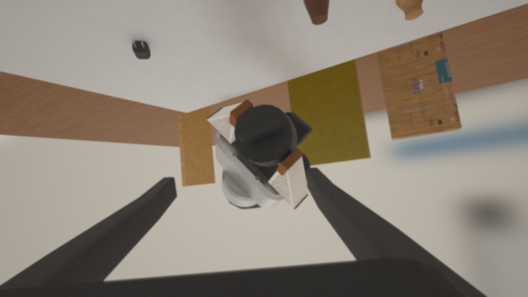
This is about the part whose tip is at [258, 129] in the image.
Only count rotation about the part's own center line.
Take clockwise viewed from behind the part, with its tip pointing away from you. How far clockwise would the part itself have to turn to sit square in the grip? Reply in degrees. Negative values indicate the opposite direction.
25
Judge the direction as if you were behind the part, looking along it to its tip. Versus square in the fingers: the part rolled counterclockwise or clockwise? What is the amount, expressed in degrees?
25 deg counterclockwise
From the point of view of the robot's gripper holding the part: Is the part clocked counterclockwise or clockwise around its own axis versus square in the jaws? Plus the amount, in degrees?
25 deg counterclockwise
